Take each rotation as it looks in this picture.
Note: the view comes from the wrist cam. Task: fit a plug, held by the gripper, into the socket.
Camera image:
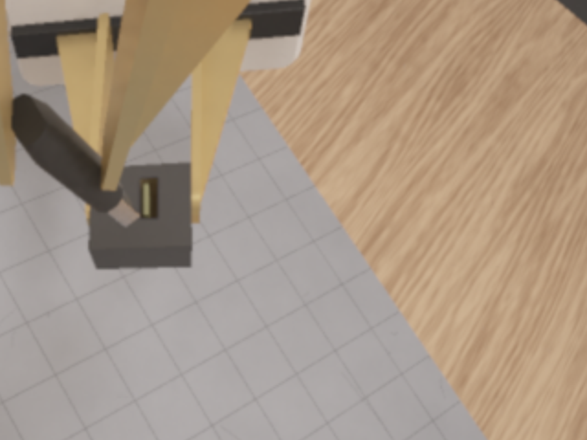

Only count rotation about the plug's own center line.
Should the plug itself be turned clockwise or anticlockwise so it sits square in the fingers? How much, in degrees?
31° clockwise
